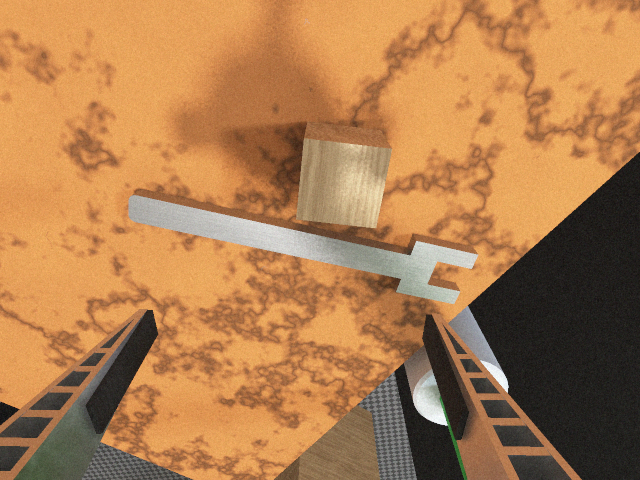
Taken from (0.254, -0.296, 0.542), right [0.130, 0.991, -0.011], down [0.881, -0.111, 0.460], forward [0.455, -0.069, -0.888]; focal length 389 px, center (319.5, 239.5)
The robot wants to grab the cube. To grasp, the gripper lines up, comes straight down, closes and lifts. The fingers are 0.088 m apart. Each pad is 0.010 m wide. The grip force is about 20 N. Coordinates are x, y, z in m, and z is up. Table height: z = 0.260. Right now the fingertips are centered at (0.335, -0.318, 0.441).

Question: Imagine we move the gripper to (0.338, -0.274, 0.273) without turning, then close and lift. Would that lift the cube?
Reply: No.

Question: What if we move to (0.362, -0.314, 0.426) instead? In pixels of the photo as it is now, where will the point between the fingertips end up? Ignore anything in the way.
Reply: (315, 351)

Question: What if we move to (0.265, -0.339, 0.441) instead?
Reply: (160, 110)
